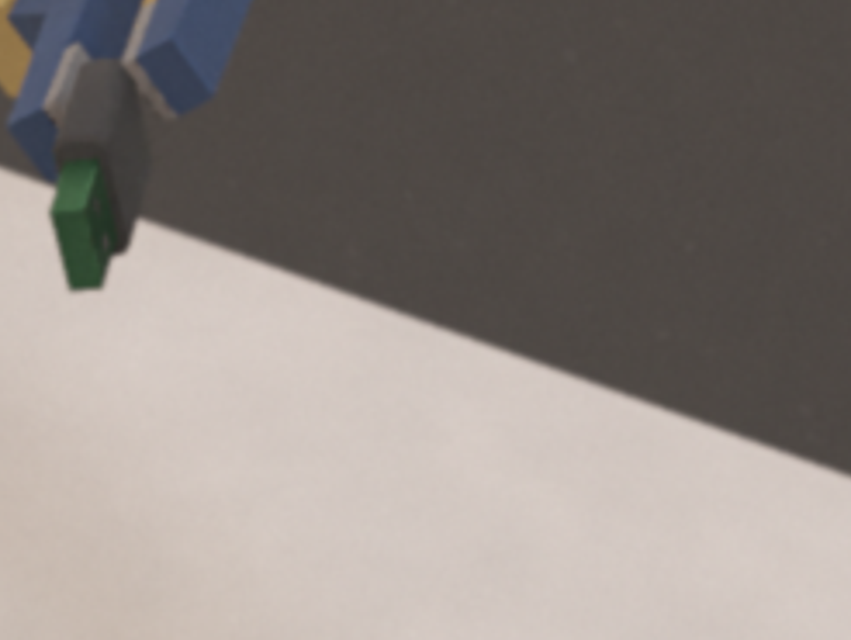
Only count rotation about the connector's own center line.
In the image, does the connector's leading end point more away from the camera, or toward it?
toward

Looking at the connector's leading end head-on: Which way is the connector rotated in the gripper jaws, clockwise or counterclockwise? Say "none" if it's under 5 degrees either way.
clockwise

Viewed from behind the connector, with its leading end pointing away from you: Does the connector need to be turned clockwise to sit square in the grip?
yes

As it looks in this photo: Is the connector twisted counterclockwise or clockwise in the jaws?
clockwise

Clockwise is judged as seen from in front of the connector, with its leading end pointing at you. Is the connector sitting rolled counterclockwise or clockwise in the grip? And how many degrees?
23.2 degrees clockwise
